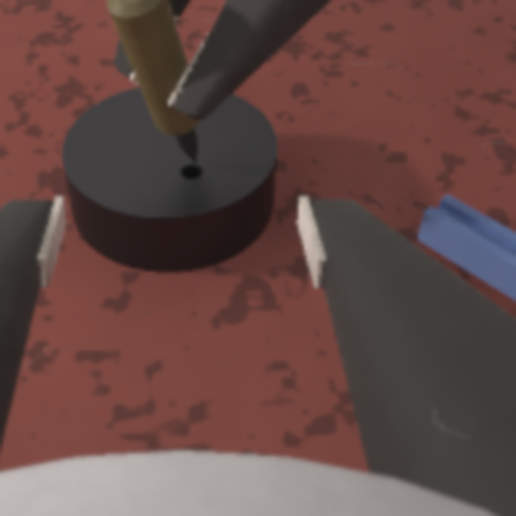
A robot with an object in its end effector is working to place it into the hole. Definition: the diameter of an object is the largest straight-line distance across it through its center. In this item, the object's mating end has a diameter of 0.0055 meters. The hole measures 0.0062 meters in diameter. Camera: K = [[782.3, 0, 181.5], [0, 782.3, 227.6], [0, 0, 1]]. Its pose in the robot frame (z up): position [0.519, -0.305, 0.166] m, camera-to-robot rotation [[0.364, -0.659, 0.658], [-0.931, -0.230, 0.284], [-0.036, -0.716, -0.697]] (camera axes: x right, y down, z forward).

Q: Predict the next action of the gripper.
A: Swing the object's tail end 11.7° right and 11.8° away from the camera, pivoting on its tip. Move the object 1 mm left and 2 mm toward the camera. Then slide it straight in.
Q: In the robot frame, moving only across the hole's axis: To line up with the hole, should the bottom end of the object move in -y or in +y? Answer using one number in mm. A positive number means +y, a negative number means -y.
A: 0
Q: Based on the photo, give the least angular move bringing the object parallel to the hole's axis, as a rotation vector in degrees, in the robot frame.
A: [7, 15, 0]
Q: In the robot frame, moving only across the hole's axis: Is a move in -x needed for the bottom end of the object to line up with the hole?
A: yes
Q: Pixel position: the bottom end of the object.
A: [195, 161]
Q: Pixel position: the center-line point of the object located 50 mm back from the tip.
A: [143, 19]
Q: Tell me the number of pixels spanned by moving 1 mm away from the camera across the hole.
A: 2.4
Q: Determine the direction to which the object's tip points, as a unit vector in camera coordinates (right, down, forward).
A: [0.24, 0.54, 0.81]
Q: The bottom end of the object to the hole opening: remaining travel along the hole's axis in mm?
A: 1 mm
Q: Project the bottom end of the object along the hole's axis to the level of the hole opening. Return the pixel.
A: [195, 165]
